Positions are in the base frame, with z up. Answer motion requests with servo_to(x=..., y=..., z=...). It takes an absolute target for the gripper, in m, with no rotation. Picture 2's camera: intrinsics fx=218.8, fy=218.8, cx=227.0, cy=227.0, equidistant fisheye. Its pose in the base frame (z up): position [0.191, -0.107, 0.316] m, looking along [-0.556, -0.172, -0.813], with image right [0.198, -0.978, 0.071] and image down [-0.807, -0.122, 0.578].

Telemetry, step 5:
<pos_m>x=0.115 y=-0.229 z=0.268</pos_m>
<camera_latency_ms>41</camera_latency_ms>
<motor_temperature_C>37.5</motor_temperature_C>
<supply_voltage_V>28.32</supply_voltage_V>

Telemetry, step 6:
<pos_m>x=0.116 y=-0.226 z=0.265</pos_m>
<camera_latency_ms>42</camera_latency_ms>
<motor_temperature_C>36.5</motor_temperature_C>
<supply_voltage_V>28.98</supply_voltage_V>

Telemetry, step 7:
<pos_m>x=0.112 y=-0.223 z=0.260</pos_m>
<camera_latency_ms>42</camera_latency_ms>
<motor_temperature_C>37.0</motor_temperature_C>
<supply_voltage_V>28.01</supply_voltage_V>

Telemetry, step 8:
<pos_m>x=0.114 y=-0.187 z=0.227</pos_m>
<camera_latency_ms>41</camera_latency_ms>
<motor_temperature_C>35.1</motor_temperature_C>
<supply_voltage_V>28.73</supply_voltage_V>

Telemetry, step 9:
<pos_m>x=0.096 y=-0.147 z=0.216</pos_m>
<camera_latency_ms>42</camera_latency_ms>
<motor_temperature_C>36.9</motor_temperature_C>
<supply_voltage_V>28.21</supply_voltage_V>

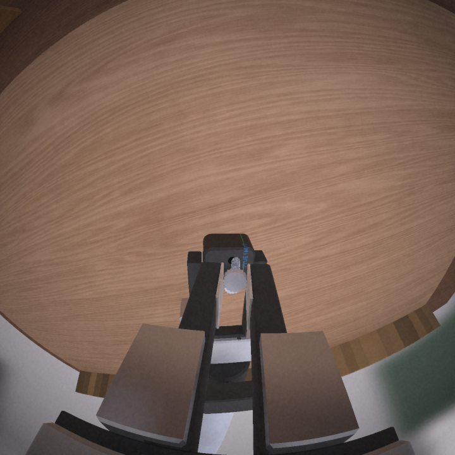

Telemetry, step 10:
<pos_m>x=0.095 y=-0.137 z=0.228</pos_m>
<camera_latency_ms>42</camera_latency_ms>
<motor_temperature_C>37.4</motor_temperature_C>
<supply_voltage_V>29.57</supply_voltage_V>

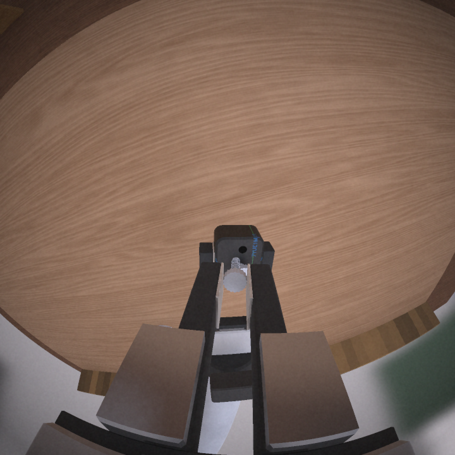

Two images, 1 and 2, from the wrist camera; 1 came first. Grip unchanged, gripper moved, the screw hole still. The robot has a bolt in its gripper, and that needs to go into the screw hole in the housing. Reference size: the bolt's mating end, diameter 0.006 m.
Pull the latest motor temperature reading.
37.4 C
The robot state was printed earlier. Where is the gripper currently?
x=0.095 y=-0.137 z=0.228
